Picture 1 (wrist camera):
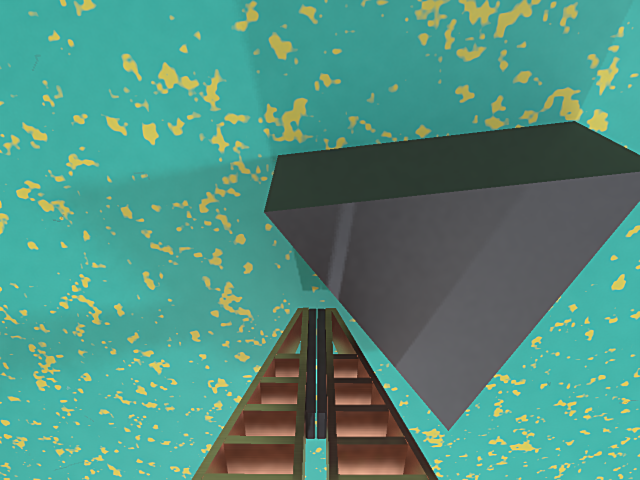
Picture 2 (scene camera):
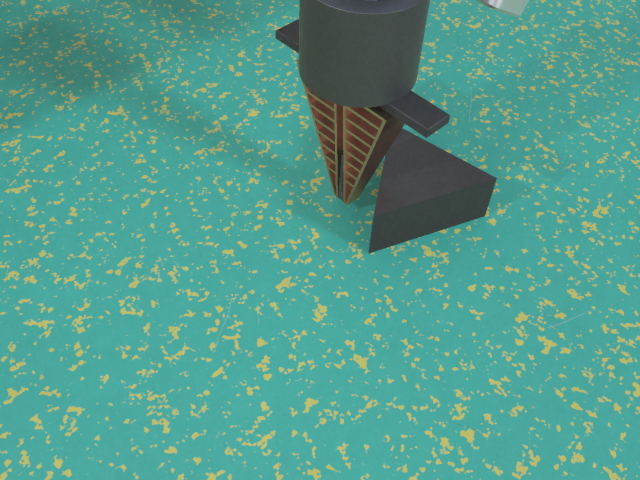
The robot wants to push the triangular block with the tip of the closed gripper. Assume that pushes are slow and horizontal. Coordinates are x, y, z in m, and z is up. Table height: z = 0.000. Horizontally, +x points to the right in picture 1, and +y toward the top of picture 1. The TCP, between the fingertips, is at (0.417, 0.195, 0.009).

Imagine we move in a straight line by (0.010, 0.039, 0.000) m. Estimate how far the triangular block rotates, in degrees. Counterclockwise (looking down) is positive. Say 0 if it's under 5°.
-28

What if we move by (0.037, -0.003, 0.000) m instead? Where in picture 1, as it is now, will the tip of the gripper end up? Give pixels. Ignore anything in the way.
(435, 327)
